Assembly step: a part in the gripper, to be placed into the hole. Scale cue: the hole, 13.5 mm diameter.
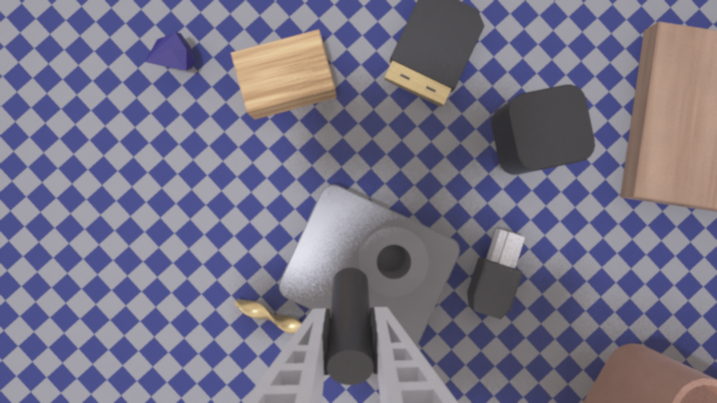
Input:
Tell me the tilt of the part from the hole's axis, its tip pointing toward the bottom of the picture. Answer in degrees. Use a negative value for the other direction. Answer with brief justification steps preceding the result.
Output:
Tip at (350,282)
30 mm back along its center line: (350,339)
If it were straight, that would be at (349,299)
The difference has a component of 42.8 px toward the bottom of the picture
At about 3.37 px/mm, that's 42.8 / 3.37 = 12.7 mm
Its tail end leans asin(12.7 / 30) = 25° that way, so its tip points toward the top of the picture
Answer: -25
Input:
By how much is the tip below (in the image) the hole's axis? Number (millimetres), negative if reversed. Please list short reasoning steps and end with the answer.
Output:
Tip at (350,282), hole at (393,261)
Gap along the axis ≈ 11.4 mm
Pushed straight in, it lands at (350,277)
Its miss has a component of 15.7 px toward the bottom of the picture
Scale that way ≈ 2.57 px/mm
Offset = 15.7 / 2.57 = 6.1 mm
Answer: 6.1
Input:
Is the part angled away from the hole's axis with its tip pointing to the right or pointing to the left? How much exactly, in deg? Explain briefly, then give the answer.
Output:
Tip at (350,282)
30 mm back along its center line: (350,339)
If it were straight, that would be at (349,299)
The difference has a component of 0.5 px to the right
At about 3.37 px/mm, that's 0.5 / 3.37 = 0.1 mm
Its tail end leans asin(0.1 / 30) = 0° that way
Answer: 0°
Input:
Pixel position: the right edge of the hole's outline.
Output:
(411,261)
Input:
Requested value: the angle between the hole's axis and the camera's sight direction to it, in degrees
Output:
9°
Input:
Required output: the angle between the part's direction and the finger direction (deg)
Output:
14°
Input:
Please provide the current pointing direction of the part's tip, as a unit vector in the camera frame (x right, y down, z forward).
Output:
[-0.02, -0.41, 0.91]
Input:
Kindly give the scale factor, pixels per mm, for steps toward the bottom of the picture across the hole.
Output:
2.6
